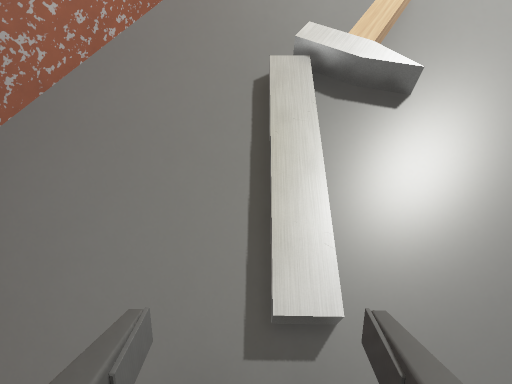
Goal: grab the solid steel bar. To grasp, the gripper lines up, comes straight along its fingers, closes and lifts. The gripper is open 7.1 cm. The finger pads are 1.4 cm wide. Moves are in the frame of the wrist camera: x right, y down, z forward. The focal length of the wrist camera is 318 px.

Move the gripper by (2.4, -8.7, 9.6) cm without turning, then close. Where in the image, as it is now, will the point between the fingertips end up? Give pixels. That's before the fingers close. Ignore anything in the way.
(293, 125)

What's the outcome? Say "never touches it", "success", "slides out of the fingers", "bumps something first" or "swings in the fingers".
success

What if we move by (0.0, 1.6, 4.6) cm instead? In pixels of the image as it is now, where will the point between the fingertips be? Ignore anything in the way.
(256, 318)
